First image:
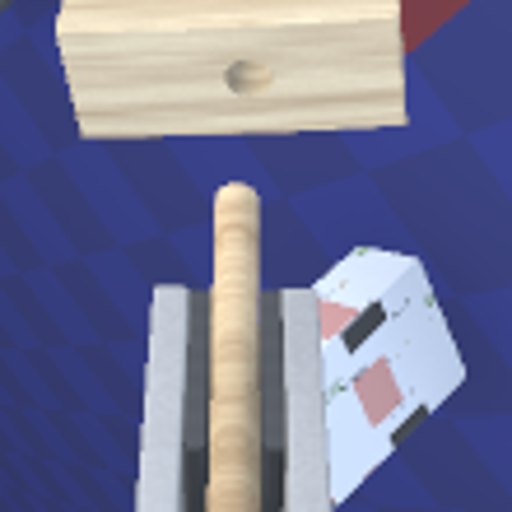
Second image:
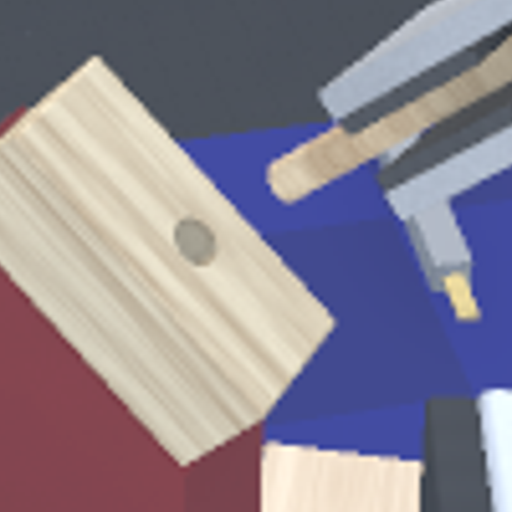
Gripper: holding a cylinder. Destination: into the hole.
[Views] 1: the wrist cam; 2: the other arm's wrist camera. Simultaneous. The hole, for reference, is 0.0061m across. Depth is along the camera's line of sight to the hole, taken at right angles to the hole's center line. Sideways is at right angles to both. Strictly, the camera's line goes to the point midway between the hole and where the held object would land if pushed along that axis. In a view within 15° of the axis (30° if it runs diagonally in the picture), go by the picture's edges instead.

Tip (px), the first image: (236, 198)
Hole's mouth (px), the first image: (249, 78)
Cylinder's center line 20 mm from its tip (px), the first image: (235, 329)
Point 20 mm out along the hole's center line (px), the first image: (236, 189)
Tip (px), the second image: (284, 181)
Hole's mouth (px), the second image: (195, 242)
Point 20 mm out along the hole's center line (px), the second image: (298, 170)
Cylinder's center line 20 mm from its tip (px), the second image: (408, 111)
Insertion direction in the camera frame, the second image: [-0.57, 0.48, 0.67]
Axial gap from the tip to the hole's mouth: 19.3 mm
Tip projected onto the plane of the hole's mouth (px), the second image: (184, 251)
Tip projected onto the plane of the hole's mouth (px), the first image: (249, 92)
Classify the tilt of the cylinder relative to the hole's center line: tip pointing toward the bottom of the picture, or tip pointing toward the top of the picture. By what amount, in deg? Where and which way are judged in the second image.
4 degrees up
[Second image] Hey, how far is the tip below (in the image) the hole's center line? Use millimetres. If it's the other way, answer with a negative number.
0.1
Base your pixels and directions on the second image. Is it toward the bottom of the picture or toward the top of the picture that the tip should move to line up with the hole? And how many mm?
0.1 mm up
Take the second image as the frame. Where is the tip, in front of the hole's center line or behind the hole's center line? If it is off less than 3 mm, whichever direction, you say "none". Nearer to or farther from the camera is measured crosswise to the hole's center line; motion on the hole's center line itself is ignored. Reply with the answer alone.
none
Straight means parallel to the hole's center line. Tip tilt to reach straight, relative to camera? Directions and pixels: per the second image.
2° away from the camera.
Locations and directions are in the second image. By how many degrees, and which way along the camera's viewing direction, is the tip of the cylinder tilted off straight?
2° toward the camera
